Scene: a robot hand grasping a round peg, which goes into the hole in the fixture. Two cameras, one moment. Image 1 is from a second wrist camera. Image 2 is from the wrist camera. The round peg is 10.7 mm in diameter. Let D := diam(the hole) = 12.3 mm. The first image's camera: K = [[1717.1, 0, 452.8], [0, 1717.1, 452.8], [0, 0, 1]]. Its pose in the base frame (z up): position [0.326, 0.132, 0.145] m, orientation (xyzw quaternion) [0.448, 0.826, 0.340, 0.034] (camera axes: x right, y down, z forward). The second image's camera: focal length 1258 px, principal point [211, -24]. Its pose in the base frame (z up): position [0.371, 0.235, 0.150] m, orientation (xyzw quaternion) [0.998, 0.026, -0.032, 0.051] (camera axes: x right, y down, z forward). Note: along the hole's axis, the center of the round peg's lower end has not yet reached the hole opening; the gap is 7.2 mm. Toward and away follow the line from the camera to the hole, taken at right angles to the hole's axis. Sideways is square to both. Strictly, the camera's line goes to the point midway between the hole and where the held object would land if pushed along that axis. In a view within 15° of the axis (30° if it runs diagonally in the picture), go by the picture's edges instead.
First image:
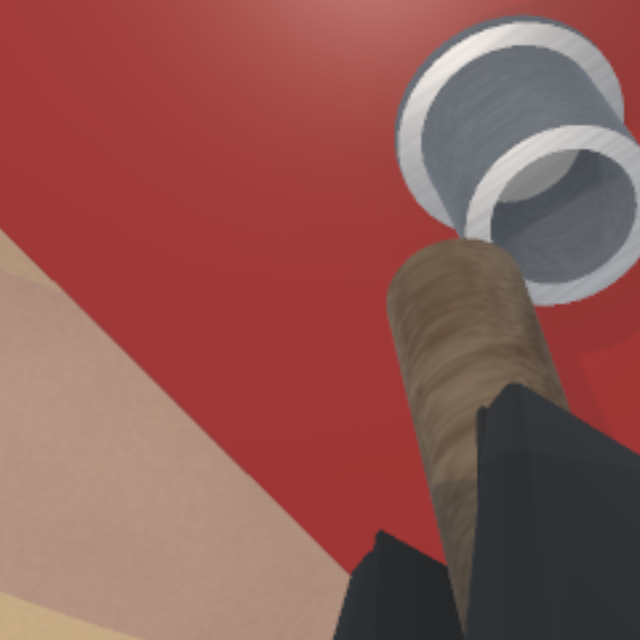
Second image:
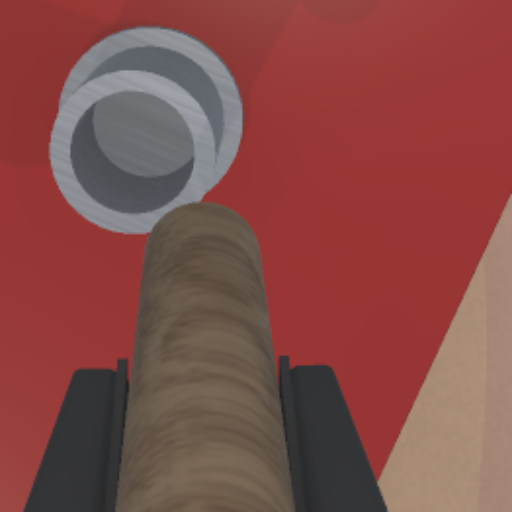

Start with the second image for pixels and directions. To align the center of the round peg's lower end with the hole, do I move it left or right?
Left
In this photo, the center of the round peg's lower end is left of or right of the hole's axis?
Right
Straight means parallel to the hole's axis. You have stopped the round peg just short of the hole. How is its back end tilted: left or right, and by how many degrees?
Right, 5°
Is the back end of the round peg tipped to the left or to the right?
right
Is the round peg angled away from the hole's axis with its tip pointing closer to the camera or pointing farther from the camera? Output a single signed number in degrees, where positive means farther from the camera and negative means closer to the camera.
-1
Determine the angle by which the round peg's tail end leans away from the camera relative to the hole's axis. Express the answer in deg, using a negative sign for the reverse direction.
1
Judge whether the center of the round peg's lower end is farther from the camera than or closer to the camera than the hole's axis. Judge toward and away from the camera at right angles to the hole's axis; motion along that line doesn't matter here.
Farther
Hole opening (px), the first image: [564, 218]
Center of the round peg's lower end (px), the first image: [456, 298]
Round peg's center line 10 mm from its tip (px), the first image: [479, 376]
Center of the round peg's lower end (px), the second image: [202, 257]
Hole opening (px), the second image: [132, 152]
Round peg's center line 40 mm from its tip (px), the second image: [204, 502]
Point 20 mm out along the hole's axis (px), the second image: [100, 211]
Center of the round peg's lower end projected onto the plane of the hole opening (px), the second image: [207, 233]
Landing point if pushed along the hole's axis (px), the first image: [433, 250]
